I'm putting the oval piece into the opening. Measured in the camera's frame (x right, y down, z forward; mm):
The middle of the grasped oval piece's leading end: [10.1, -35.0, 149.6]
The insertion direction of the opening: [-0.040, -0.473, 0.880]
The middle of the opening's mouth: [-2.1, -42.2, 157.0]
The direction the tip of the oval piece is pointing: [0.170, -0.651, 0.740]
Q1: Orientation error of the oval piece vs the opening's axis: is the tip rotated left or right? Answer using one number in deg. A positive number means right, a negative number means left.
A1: 12

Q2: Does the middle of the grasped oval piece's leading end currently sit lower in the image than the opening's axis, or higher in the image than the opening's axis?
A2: lower

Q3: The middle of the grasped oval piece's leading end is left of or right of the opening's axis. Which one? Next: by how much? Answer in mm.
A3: right, 12 mm

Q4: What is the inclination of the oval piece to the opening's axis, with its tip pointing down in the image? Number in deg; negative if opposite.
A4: -13
